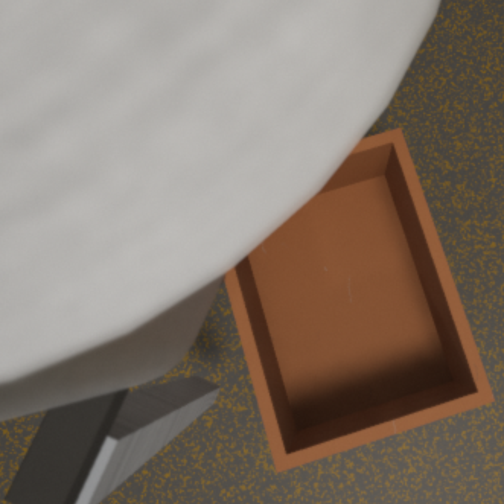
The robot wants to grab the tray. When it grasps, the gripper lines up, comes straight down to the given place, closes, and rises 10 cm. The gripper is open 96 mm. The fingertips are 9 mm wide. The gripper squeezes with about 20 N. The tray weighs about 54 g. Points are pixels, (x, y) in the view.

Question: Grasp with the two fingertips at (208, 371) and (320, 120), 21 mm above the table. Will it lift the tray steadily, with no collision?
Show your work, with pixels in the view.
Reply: Way in: clear.
The fingers overlap it by 17 mm from their tips.
They meet a corner or a slope.
That's too steep for friction to hold.
Answer: No.
